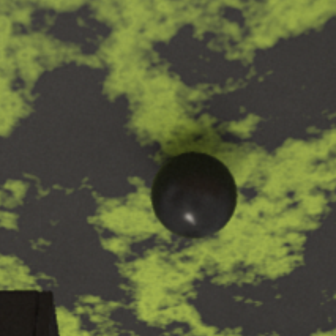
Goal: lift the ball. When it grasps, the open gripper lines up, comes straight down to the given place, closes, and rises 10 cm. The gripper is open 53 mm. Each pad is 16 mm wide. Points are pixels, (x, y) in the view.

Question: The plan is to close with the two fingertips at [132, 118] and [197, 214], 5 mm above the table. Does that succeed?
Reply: Yes.
